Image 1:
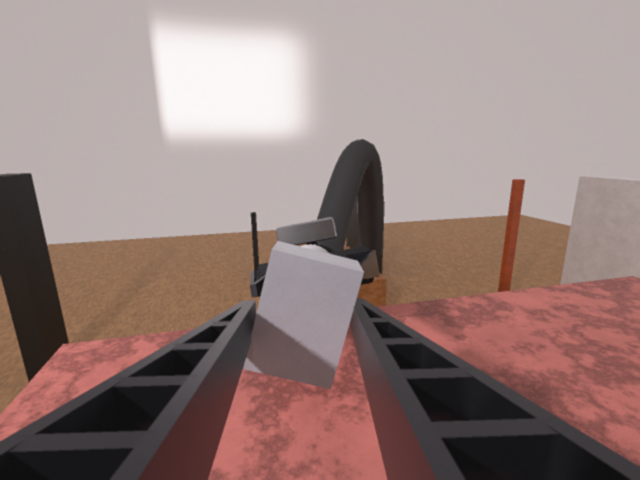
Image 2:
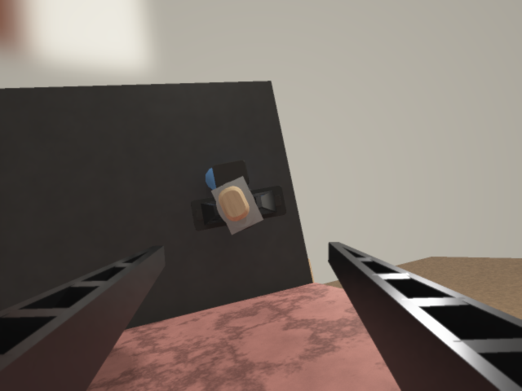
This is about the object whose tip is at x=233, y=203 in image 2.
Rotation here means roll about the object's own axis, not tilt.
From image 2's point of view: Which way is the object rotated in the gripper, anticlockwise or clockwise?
Anticlockwise
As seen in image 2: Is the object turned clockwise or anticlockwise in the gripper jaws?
Anticlockwise
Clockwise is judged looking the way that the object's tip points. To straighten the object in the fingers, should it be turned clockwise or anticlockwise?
Anticlockwise
